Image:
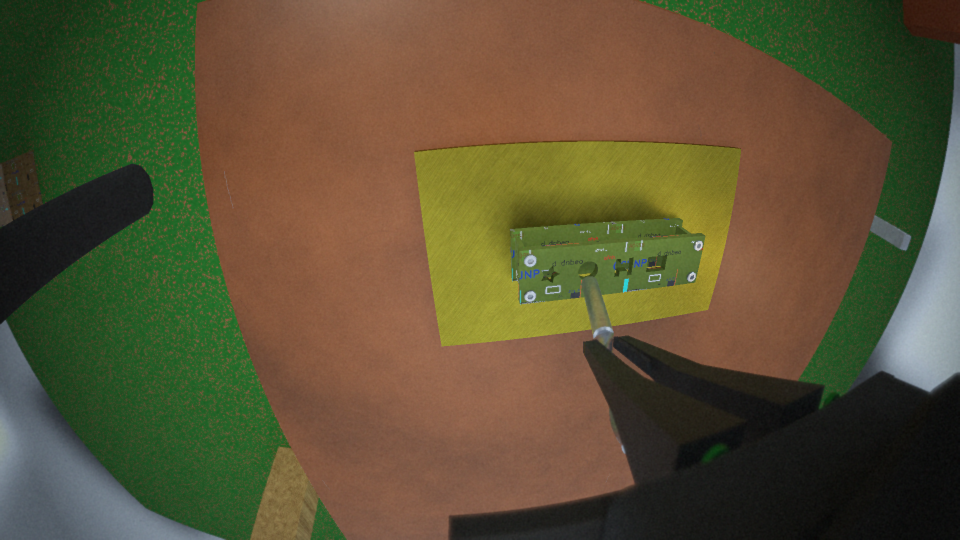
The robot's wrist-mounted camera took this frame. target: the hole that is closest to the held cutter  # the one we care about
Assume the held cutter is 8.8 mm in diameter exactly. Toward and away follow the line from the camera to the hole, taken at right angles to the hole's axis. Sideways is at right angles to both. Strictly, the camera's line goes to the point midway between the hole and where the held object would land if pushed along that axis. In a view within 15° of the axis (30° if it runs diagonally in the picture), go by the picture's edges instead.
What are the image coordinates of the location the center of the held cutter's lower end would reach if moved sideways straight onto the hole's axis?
(594, 279)
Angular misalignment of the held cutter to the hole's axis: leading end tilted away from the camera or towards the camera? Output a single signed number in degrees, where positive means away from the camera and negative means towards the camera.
8
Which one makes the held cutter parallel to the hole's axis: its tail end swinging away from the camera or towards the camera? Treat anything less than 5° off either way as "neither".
Away
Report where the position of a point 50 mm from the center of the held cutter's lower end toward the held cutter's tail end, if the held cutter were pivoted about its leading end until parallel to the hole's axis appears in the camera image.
(627, 342)
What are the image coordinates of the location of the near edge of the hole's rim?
(583, 263)
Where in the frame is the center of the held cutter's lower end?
(589, 282)
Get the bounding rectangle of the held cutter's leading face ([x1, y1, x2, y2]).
[582, 277, 595, 288]
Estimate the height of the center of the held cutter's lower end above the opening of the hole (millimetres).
10 mm
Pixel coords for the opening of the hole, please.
(588, 270)
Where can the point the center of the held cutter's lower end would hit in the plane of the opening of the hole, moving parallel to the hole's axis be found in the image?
(583, 273)
